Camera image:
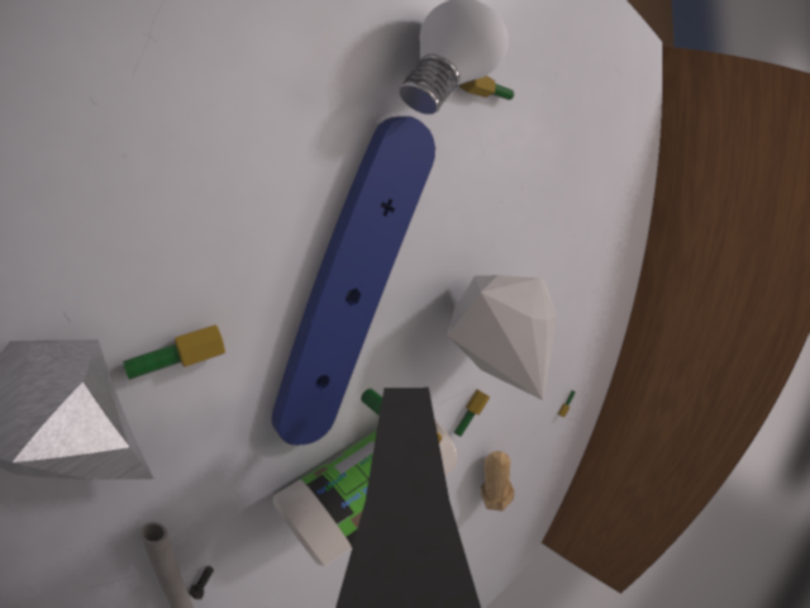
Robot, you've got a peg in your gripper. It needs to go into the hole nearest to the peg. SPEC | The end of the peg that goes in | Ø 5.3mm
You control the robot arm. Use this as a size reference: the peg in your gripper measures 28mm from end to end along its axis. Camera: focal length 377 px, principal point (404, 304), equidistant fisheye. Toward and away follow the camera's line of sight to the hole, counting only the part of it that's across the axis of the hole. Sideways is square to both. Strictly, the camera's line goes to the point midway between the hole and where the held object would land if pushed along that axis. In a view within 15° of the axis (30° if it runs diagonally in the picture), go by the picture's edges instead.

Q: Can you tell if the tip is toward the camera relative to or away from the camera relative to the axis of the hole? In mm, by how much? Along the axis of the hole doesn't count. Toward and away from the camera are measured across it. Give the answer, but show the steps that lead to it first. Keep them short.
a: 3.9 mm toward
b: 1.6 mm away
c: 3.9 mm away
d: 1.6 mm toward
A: Tip at (367, 395), hole at (322, 382)
Gap along the axis ≈ 15.0 mm
Pushed straight in, it lands at (341, 373)
Its miss has a component of 8.3 px away from the camera
Scale that way ≈ 2.14 px/mm
Offset = 8.3 / 2.14 = 3.9 mm
Answer: c
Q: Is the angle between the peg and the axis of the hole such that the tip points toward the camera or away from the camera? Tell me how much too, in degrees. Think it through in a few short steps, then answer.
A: If it were straight, the peg would be seen about 50° from end-on
It's seen about 50° from end-on
Its back end leans 50 - 50 = 0°
Answer: 0°
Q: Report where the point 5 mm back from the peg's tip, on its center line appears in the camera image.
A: (377, 403)
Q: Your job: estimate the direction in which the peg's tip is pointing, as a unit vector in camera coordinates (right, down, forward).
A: [-0.66, -0.33, 0.68]
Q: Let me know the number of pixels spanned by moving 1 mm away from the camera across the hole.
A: 2.2
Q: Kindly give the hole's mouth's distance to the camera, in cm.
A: 12.6 cm
